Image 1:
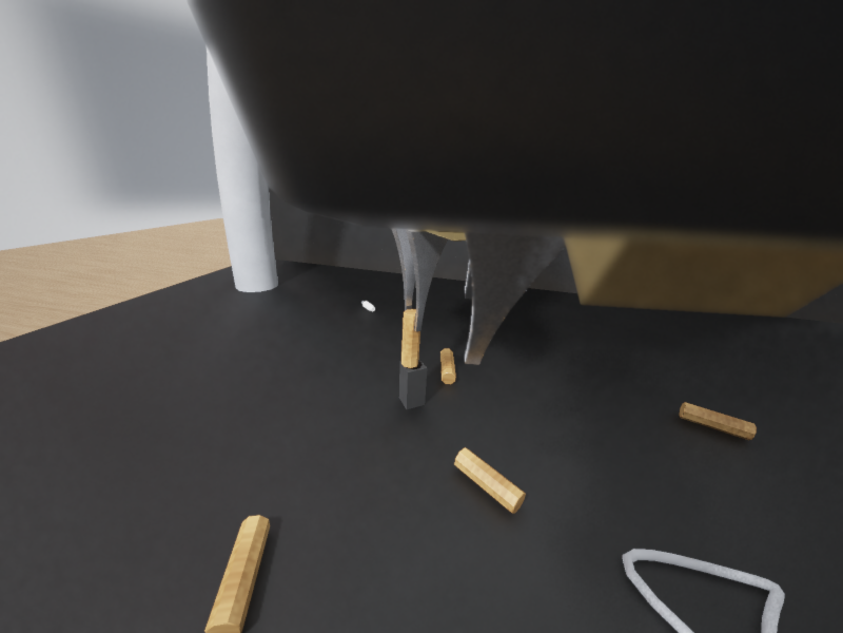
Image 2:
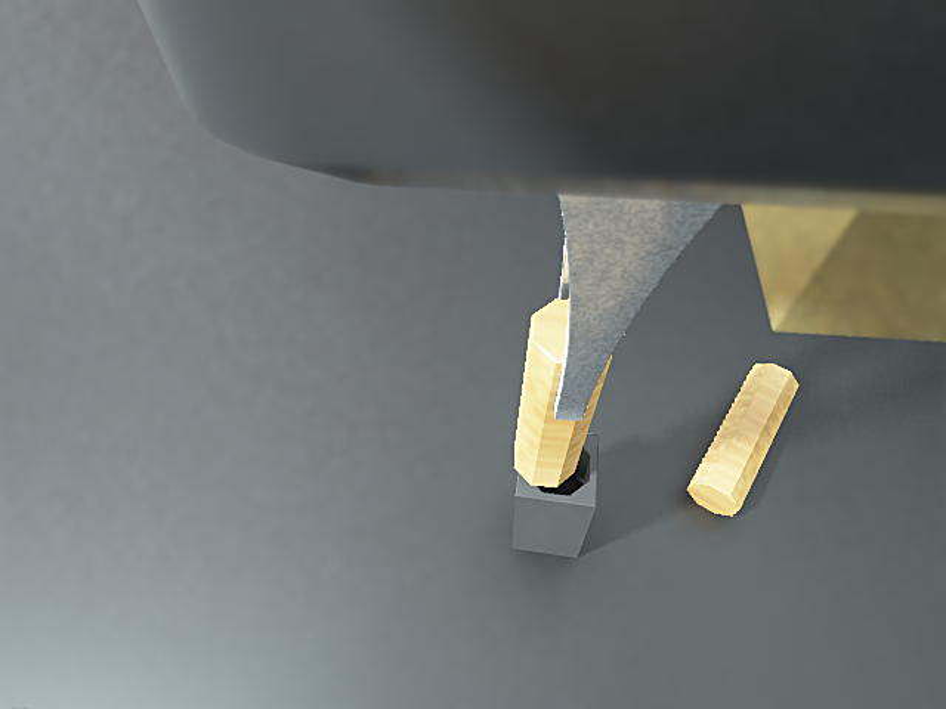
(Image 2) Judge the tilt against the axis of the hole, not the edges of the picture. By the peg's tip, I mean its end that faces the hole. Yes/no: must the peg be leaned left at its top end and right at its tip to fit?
yes
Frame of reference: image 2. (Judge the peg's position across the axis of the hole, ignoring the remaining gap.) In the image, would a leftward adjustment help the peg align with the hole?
No
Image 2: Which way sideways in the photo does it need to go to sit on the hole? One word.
right
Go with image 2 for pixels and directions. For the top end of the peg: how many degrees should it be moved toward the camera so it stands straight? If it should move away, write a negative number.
+2°
